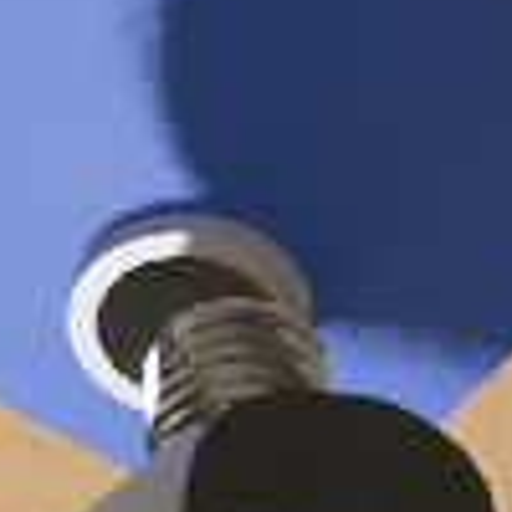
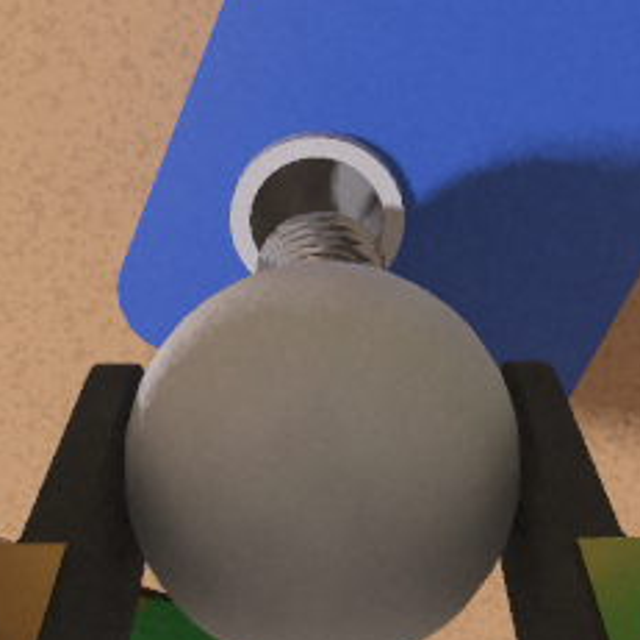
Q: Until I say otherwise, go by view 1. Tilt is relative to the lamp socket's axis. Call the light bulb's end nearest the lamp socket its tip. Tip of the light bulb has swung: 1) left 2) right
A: 1
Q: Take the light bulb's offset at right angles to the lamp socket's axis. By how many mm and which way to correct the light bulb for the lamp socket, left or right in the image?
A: 4 mm left
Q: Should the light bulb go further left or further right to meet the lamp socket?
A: left
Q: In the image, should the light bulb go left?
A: Yes
